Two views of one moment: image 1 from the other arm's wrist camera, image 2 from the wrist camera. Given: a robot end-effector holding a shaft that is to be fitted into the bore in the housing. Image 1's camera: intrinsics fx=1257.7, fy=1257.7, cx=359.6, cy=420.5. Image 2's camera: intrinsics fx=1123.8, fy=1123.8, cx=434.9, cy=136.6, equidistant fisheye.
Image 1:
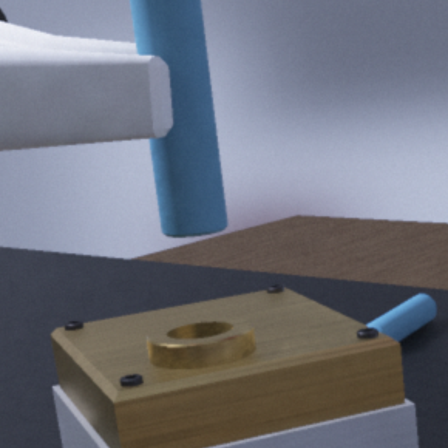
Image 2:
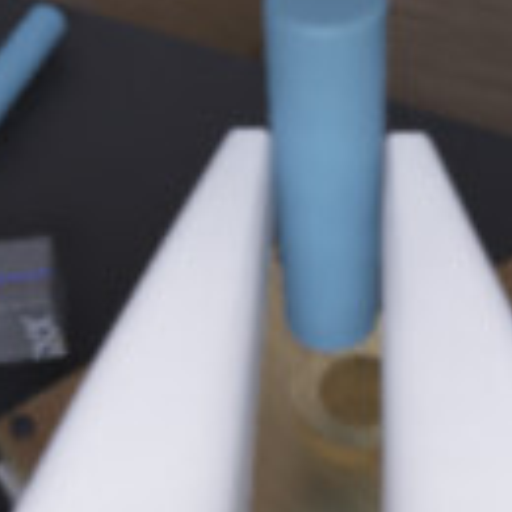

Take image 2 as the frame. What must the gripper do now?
Shift the shaft 5.1 mm right. Then slide it straight in.
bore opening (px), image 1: [199, 330]
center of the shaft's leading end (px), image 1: [195, 232]
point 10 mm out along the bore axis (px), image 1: [194, 287]
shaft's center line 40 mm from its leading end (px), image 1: [171, 47]
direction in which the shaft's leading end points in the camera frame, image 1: [0.09, 0.95, 0.30]
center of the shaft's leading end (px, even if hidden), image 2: [331, 316]
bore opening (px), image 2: [362, 390]
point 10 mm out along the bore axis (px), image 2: [362, 356]
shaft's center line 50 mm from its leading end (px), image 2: [326, 74]
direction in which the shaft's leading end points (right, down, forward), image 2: [-0.05, 0.73, 0.68]
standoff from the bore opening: 21.4 mm
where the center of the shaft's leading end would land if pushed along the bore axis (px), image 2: [332, 391]
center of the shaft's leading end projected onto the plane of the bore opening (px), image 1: [207, 324]
